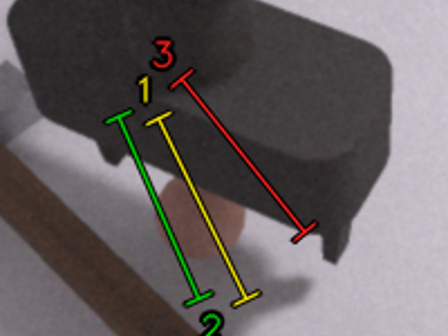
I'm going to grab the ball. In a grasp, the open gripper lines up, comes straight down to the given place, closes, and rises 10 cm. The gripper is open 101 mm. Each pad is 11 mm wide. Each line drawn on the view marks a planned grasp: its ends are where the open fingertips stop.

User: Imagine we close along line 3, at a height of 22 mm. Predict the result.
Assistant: The fingers miss it, and close on air.
